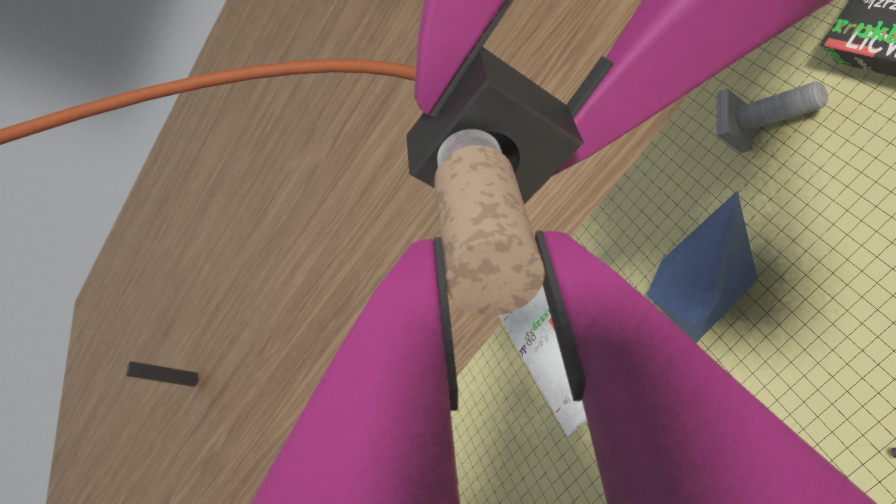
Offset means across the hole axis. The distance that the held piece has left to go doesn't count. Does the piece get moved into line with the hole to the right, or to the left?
right
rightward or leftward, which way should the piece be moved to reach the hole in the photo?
rightward
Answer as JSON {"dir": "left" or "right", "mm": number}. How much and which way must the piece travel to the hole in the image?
{"dir": "right", "mm": 3.1}
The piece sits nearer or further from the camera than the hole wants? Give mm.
Nearer, 3.2 mm.
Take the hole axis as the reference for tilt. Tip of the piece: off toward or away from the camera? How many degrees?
Away, 5°
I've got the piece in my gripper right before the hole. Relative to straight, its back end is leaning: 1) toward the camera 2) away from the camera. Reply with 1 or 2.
1
